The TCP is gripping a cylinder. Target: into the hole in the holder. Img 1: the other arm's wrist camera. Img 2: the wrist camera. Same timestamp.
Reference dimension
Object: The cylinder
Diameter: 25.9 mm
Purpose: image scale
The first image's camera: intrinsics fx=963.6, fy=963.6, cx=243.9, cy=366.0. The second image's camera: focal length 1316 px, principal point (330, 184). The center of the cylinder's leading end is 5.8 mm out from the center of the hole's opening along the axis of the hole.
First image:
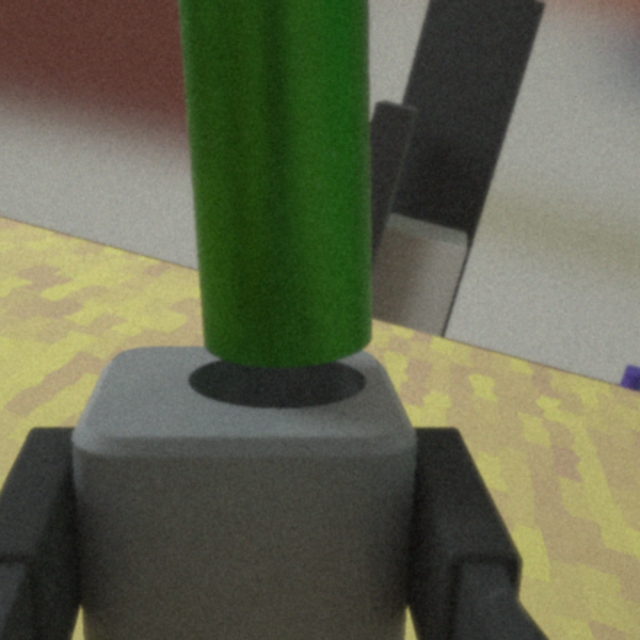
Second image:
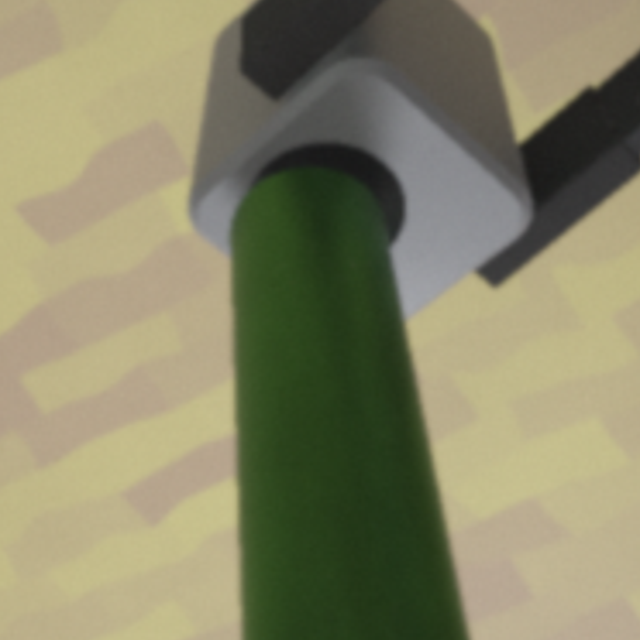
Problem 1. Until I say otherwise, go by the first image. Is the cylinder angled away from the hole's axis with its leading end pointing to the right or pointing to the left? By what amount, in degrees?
right, 3°
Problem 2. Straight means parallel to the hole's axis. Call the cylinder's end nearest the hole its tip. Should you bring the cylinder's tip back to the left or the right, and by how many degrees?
The left, 3°
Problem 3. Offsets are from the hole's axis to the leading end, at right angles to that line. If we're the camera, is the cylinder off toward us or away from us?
away from us
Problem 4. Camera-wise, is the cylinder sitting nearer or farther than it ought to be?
farther
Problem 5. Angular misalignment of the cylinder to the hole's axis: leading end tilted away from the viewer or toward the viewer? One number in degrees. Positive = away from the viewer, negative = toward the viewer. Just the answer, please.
3
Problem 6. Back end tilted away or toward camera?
toward
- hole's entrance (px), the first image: (277, 379)
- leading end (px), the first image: (287, 337)
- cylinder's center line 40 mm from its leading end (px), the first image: (276, 66)
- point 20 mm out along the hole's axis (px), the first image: (278, 249)
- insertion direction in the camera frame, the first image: [0.00, 0.96, 0.30]
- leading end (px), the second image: (307, 233)
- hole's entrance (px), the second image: (326, 210)
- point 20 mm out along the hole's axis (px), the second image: (326, 281)
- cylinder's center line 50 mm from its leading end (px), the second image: (332, 445)
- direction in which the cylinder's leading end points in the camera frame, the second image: [-0.08, -0.54, 0.84]
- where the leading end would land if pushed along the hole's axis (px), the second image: (308, 214)
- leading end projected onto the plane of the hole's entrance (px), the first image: (287, 373)
